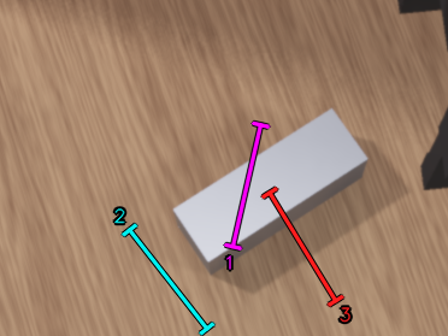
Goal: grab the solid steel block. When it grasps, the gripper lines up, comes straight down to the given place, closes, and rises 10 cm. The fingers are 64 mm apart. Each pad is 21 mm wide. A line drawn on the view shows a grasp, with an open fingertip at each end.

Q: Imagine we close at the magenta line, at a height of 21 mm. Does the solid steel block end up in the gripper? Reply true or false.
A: false
